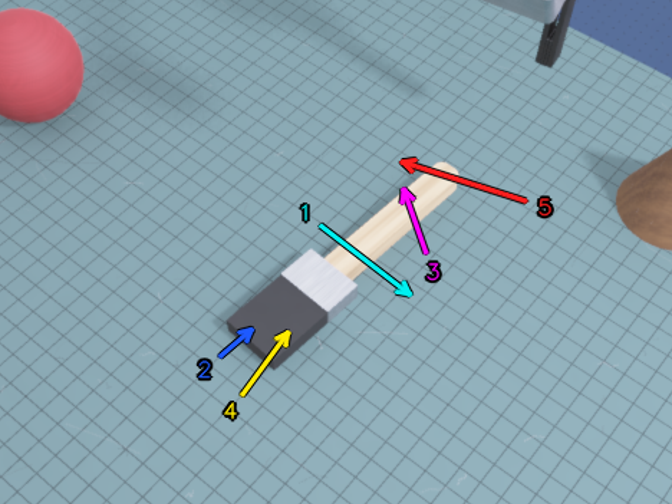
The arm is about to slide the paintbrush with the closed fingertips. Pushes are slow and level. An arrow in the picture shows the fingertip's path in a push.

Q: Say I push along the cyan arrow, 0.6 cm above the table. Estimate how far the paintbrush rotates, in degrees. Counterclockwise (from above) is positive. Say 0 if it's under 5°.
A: -39
